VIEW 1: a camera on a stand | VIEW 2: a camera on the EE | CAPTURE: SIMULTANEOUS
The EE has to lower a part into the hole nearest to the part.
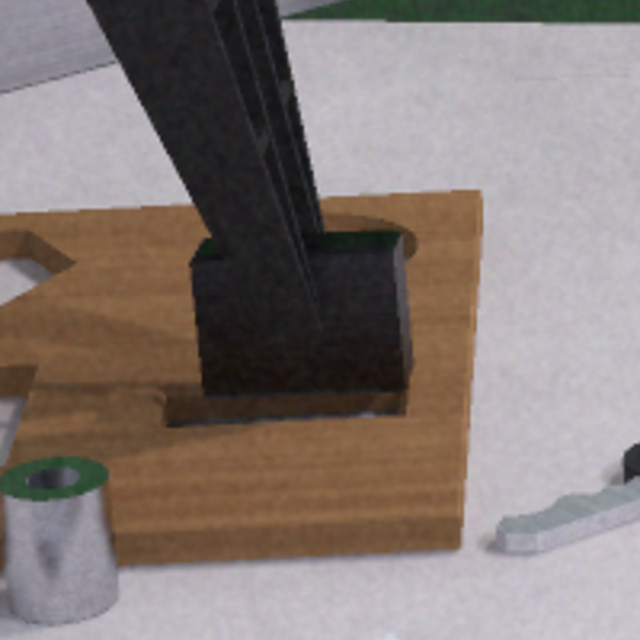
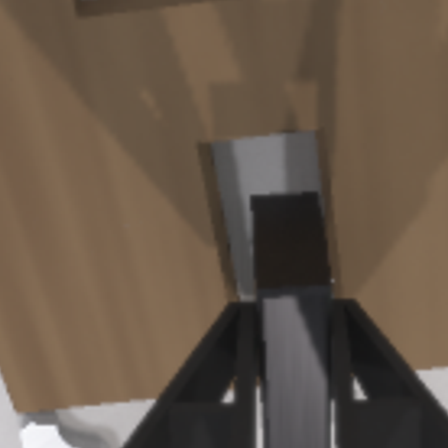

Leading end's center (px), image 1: (309, 386)
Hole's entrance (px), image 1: (279, 400)
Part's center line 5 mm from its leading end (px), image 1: (306, 353)
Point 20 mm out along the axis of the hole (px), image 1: (269, 269)
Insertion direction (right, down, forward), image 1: [0.06, 0.97, 0.23]
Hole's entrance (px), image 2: (277, 247)
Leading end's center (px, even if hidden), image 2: (286, 278)
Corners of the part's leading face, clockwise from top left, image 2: (256, 196), (311, 193), (312, 351), (263, 354)
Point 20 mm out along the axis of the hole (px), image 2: (281, 344)
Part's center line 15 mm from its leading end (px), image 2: (293, 348)
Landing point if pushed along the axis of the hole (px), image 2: (285, 270)
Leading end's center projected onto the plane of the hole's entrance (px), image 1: (310, 397)

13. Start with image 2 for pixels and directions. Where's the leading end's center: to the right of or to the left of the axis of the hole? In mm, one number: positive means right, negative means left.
1

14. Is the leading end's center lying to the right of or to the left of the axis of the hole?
Right

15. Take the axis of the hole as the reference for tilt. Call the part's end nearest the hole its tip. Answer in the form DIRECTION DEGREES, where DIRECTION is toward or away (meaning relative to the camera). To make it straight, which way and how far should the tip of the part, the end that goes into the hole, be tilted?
toward 2

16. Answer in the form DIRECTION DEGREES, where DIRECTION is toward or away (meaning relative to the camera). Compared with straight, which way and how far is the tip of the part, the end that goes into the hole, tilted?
away 2

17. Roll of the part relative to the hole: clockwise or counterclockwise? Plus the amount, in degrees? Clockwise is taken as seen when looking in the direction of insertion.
Clockwise, 6°

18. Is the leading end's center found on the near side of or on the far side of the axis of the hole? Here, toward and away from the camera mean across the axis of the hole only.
Far side

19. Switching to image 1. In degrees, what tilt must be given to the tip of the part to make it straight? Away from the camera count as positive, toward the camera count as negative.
+2°

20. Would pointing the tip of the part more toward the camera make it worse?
Yes
